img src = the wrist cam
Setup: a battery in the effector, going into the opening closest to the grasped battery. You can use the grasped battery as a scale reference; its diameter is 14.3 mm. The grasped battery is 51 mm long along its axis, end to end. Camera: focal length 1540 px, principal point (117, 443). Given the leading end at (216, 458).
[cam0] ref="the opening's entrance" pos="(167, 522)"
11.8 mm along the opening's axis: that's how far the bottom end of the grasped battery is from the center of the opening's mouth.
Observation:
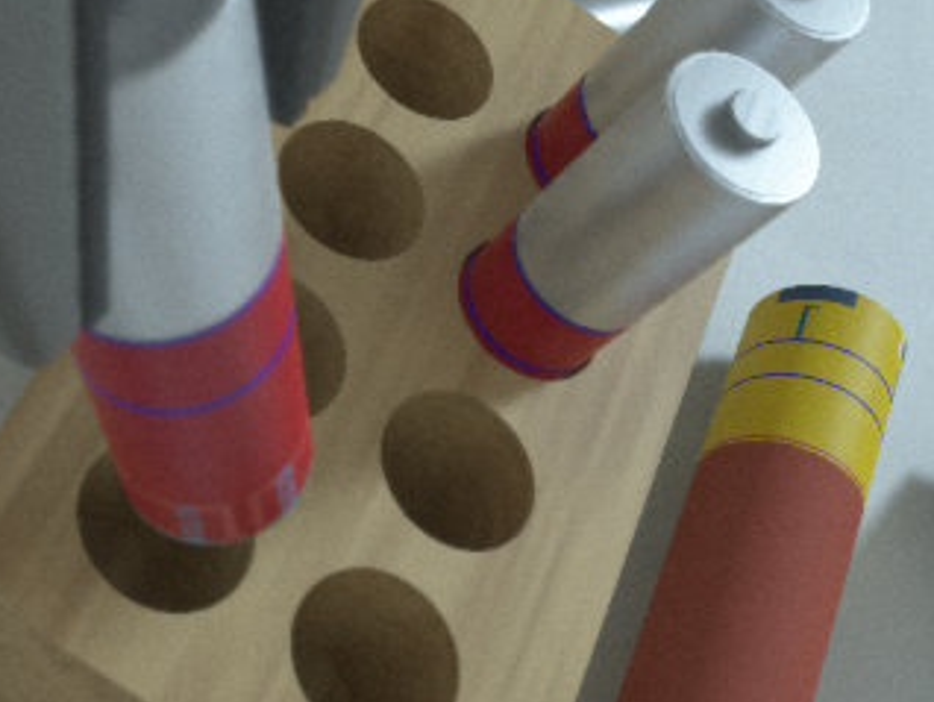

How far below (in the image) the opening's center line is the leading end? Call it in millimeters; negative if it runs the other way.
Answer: -0.5
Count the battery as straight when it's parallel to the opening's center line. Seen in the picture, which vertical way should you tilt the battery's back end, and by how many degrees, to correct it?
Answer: Down, 3°
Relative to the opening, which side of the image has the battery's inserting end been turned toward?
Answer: Right
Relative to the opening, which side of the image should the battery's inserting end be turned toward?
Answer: Left
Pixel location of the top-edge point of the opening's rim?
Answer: (166, 435)
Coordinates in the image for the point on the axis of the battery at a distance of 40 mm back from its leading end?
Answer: (125, 108)
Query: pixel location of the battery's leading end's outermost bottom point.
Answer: (218, 547)
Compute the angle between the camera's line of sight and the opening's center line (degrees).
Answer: 30 degrees
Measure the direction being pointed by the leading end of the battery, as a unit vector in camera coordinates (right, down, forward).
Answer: [0.17, 0.46, 0.87]
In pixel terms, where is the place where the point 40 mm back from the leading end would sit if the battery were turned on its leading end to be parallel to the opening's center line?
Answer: (508, 161)
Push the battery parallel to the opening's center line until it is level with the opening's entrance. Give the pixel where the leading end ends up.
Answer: (161, 515)
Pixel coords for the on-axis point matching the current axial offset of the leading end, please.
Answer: (223, 466)
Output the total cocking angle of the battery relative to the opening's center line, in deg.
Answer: 29 degrees
